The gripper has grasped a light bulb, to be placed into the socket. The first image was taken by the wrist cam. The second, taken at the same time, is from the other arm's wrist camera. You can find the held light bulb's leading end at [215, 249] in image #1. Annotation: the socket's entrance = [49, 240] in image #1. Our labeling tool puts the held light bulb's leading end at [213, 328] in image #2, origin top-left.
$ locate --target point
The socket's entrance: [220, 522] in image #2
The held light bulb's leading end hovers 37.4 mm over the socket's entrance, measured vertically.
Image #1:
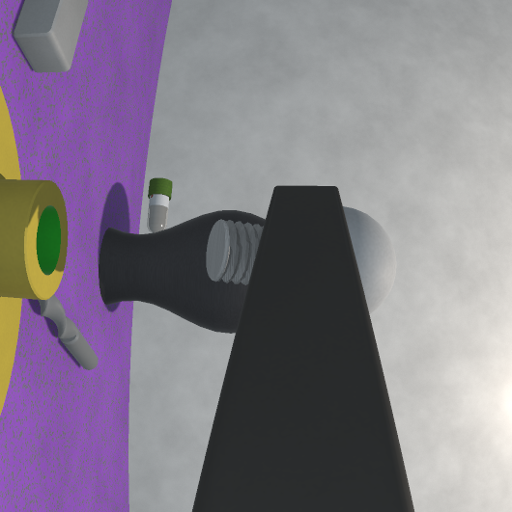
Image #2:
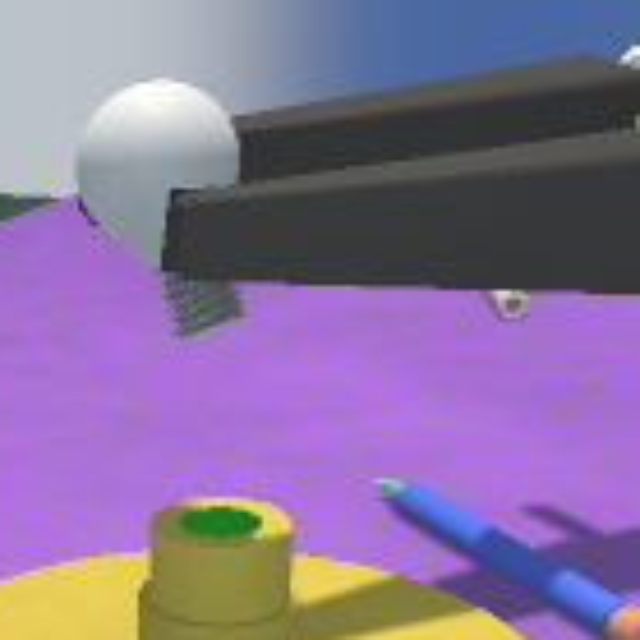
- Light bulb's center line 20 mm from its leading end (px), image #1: [296, 260]
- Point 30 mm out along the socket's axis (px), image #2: [222, 369]
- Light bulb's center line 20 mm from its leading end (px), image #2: [177, 223]
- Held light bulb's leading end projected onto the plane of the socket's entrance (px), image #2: [211, 520]
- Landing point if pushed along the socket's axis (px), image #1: [52, 242]
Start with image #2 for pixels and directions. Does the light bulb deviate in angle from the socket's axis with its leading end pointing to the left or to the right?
Right
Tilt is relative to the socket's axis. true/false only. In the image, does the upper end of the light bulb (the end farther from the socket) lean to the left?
true
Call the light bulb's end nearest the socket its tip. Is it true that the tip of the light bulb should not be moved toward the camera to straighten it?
Yes
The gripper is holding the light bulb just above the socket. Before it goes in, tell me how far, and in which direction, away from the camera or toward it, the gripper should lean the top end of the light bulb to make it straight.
10 degrees, toward the camera
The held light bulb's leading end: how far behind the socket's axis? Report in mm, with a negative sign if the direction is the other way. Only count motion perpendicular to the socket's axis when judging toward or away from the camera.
0.9
